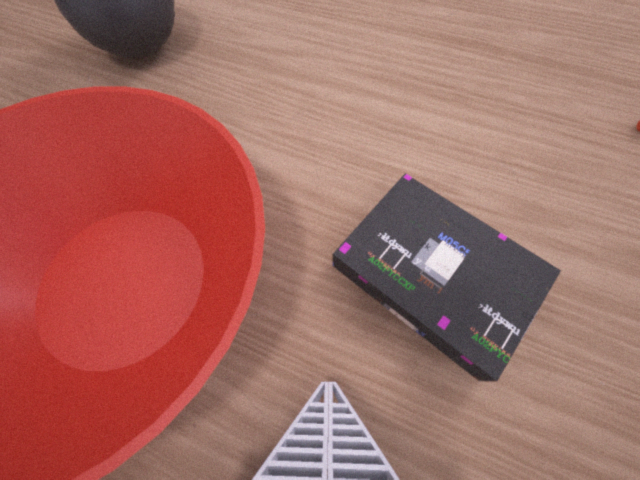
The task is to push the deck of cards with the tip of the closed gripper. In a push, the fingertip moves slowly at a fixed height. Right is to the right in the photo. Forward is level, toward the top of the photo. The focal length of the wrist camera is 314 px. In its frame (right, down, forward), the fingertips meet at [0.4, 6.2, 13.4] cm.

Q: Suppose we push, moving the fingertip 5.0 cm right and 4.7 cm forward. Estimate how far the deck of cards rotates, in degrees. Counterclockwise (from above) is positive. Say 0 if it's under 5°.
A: 0
